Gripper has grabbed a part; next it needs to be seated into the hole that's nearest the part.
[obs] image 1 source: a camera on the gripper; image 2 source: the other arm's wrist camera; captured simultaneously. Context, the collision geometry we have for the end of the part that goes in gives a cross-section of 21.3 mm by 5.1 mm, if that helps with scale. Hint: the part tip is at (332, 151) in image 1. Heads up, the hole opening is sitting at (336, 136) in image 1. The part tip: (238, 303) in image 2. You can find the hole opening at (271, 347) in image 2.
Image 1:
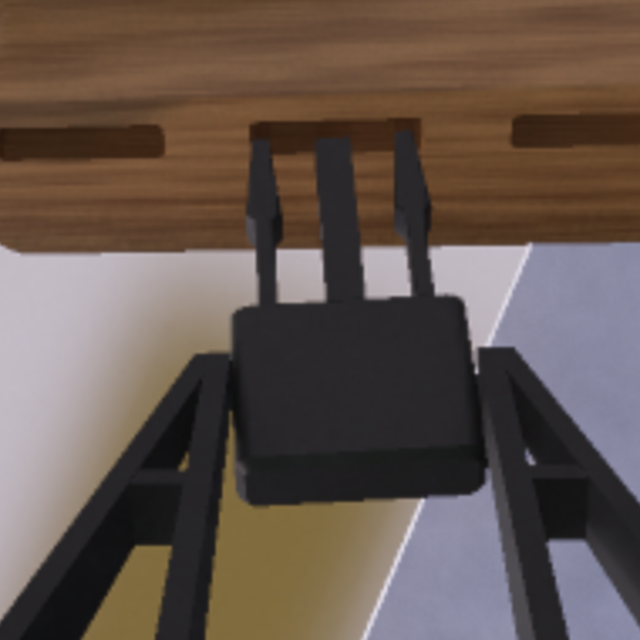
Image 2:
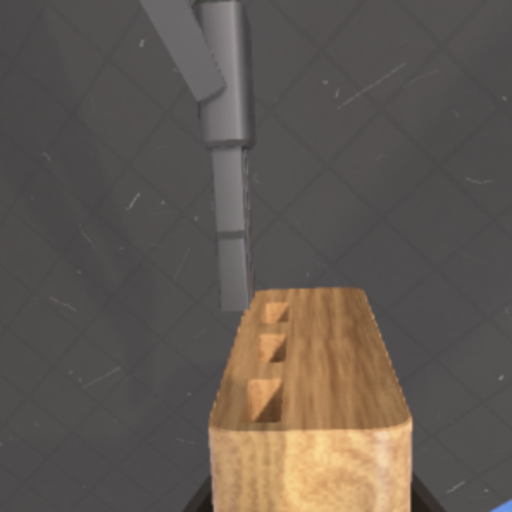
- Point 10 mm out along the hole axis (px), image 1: (337, 192)
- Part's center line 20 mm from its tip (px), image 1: (343, 272)
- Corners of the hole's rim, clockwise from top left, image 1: (248, 122), (424, 117), (423, 150), (251, 155)
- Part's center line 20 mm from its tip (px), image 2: (232, 190)
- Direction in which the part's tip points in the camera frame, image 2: [0.05, 0.96, 0.26]
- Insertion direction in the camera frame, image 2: [0.04, 0.95, 0.31]
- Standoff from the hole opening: 9 mm
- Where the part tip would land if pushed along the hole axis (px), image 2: (240, 348)
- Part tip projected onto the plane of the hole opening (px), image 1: (331, 103)
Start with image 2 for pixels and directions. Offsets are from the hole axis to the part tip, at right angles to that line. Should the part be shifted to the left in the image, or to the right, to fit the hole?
It should be shifted to the right.
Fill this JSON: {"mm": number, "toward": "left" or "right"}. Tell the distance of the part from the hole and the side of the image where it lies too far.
{"mm": 6, "toward": "left"}
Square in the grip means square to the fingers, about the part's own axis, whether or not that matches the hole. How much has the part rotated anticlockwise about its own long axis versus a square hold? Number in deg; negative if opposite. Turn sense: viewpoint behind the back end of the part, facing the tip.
0
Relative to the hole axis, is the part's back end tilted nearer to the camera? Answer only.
No
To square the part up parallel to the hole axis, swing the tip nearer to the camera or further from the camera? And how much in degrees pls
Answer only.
3° further
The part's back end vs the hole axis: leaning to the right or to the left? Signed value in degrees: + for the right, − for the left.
0
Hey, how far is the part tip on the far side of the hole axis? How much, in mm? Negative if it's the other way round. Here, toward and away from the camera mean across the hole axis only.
0
